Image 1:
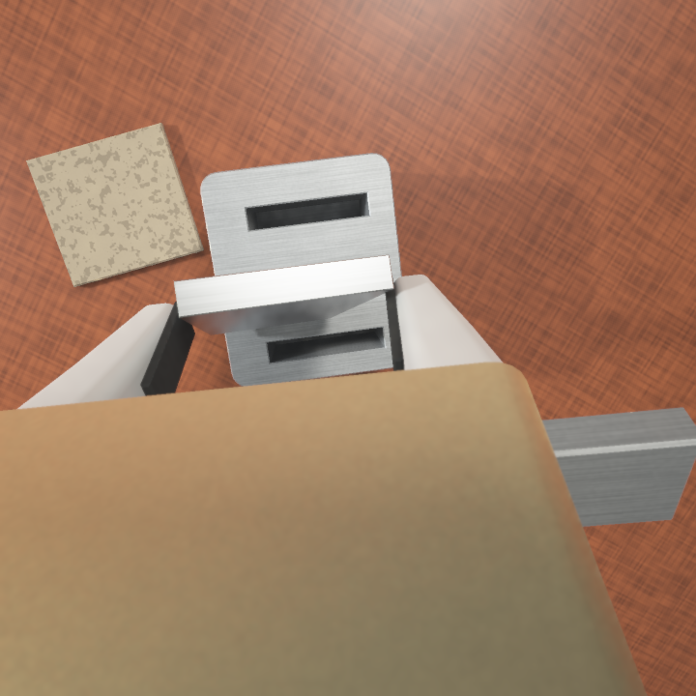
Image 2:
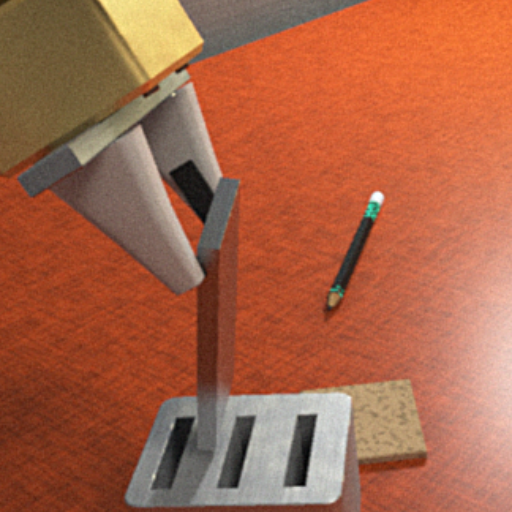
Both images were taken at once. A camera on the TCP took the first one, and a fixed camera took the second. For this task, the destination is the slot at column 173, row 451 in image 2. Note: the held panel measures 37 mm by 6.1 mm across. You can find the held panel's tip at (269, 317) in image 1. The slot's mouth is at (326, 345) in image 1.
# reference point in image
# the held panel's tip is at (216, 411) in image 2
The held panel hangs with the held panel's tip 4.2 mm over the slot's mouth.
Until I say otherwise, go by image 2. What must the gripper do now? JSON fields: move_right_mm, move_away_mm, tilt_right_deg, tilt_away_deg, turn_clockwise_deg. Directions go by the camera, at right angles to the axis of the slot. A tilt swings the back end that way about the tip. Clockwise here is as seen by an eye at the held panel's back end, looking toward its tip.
{"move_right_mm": -16.5, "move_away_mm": -11.6, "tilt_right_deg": -8, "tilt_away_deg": 11, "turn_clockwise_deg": 0}
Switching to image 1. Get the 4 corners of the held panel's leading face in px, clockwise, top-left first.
(207, 315), (326, 299), (329, 318), (210, 335)
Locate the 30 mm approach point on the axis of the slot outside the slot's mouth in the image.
(328, 365)
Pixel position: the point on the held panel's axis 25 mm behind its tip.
(273, 310)
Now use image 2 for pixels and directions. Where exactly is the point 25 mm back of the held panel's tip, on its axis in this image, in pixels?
(217, 355)
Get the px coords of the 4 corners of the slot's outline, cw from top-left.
(175, 417), (194, 417), (170, 488), (149, 488)
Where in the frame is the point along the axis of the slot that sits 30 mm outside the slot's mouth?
(156, 375)
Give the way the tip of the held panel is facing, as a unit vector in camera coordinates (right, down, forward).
[-0.10, 0.76, 0.65]
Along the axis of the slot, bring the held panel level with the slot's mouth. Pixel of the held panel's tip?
(218, 421)
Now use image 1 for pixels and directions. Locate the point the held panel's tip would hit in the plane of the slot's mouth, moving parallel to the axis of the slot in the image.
(270, 315)
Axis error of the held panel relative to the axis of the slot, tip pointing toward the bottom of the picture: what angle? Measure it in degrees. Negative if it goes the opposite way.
12
